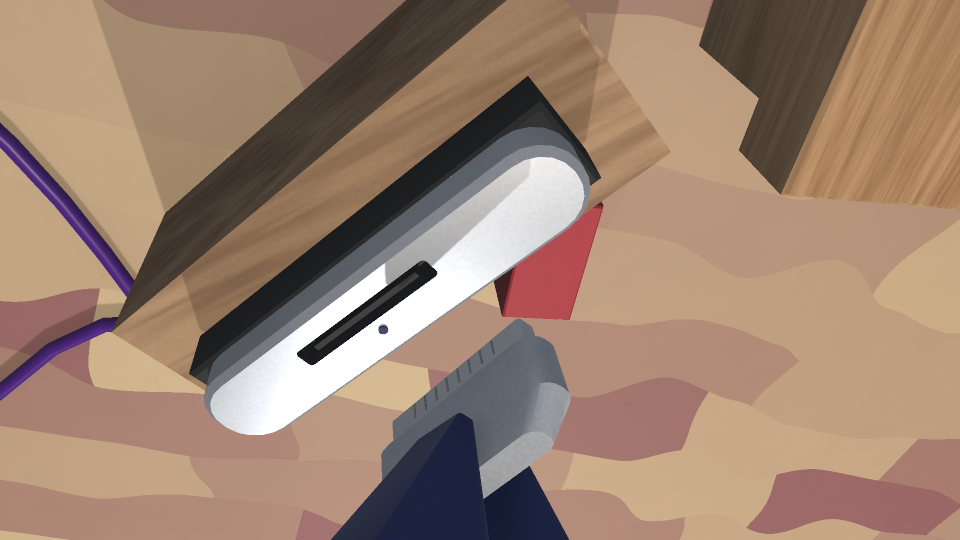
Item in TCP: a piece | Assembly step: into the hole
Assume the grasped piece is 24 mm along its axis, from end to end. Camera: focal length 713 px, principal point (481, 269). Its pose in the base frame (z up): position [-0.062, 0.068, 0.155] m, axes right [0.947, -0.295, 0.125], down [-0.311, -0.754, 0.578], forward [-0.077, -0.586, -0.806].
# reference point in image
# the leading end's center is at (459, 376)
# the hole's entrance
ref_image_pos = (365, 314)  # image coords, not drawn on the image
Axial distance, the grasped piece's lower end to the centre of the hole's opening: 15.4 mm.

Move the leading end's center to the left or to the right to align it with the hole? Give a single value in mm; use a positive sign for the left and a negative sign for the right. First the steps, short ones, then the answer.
Leading end at (459, 376), hole at (365, 314)
Gap along the axis ≈ 15.4 mm
Pushed straight in, it lands at (452, 323)
Its miss has a component of 86.2 px to the right
Scale that way ≈ 5.03 px/mm
Offset = 86.2 / 5.03 = 17.1 mm
=> 17.1
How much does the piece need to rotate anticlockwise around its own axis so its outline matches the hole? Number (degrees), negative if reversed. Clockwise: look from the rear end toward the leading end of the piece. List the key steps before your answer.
Across its leading end, its midline runs from (399, 426) to (526, 322)
Matched to the hole, that would run from (391, 422) to (533, 327)
So it's rolled about 7° anticlockwise
=> -7
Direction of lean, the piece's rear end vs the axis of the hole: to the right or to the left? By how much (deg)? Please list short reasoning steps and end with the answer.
Leading end at (459, 376)
10 mm back along its center line: (466, 417)
If it were straight, that would be at (465, 416)
The difference has a component of 1.0 px to the right
At about 5.73 px/mm, that's 1.0 / 5.73 = 0.2 mm
Its rear end leans asin(0.2 / 10) = 1° that way, so its leading end points to the left
=> Right, 1°
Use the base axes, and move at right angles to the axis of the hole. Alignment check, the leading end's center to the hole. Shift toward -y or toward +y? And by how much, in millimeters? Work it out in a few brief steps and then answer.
Move to the right ≈ -17.1 mm, along [0.95, -0.30, 0.00]
Move further from the camera ≈ -4.0 mm, along [-0.30, -0.95, 0.00]
y: -17.1 × -0.3 + -4.0 × -0.95 = 8.9 mm
=> +y, 8.9 mm
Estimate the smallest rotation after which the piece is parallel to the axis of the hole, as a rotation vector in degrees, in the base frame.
[-2, -1, 0]
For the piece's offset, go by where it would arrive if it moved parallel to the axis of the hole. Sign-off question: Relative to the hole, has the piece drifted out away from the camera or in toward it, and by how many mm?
Out away from the camera, 4.0 mm
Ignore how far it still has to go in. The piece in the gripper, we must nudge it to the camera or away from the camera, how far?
To the camera, 4.0 mm.
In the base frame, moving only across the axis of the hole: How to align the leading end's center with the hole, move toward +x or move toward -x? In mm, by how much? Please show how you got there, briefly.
Move to the right ≈ -17.1 mm, along [0.95, -0.30, 0.00]
Move further from the camera ≈ -4.0 mm, along [-0.30, -0.95, 0.00]
x: -17.1 × 0.95 + -4.0 × -0.3 = -15.0 mm
=> -x, 15.0 mm
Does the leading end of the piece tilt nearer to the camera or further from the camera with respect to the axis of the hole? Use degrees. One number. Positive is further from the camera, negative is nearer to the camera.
-1
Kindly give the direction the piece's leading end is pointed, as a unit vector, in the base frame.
[-0.01, 0.03, -1.00]
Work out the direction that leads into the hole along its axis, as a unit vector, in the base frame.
[0.00, 0.00, -1.00]
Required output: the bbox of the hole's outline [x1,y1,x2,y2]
[294, 258, 439, 366]
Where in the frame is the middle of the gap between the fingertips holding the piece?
(471, 445)
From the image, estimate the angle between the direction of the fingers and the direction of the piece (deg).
9°
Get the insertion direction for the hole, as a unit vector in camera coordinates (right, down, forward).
[-0.12, -0.58, 0.81]
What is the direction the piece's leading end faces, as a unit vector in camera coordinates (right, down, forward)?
[-0.14, -0.60, 0.79]
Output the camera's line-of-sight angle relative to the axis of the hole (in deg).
39°
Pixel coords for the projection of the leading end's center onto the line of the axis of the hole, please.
(364, 368)
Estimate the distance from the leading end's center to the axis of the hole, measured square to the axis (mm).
17.6 mm
